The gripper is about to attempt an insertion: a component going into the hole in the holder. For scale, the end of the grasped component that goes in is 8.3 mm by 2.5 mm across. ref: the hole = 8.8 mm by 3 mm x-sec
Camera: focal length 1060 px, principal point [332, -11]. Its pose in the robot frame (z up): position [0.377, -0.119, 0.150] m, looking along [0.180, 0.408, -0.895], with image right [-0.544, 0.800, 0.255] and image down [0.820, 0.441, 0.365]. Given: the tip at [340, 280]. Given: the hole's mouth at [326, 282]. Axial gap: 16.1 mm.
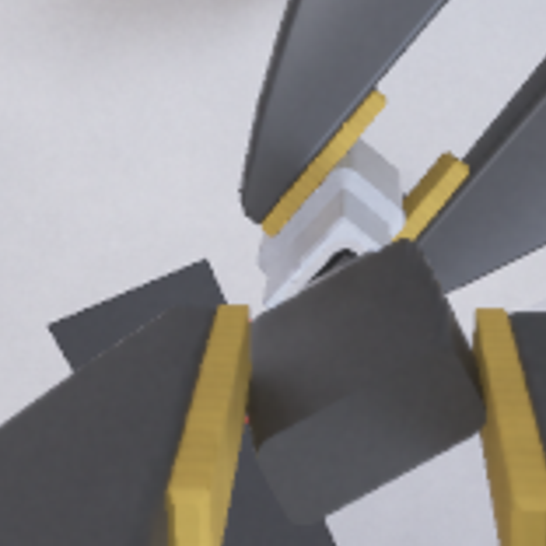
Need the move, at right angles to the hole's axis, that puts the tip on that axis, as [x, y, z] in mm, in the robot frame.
[7.9, 2.8, 1.0]

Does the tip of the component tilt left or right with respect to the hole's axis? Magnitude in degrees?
left, 4.8°

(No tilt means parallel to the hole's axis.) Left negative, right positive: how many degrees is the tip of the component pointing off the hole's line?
-4.8°

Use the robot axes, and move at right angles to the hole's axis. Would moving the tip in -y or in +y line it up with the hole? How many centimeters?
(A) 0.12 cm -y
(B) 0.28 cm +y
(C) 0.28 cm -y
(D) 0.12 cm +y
B

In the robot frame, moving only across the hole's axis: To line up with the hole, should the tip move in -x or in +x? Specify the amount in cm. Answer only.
+x, 0.79 cm

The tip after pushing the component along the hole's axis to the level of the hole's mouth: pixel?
[344, 205]

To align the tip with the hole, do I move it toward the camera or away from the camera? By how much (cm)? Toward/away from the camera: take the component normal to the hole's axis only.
away, 0.83 cm

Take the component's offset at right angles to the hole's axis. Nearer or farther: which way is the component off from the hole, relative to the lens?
Nearer

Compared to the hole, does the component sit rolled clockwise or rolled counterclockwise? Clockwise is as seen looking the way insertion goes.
clockwise

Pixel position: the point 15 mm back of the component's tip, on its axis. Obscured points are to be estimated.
[355, 352]

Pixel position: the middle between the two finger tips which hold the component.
[361, 345]

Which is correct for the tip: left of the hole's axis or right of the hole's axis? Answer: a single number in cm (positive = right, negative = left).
0.13

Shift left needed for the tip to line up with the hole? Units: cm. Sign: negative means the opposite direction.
0.13

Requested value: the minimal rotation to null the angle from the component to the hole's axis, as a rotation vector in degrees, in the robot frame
[0, 9, 3]

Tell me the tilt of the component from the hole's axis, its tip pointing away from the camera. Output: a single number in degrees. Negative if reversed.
8.0

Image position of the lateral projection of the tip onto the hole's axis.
[319, 369]

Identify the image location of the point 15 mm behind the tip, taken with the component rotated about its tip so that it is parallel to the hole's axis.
[335, 379]

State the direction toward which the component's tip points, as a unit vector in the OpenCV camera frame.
[-0.06, -0.06, 1.00]

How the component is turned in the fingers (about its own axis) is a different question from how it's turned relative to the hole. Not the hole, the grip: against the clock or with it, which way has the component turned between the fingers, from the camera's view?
against
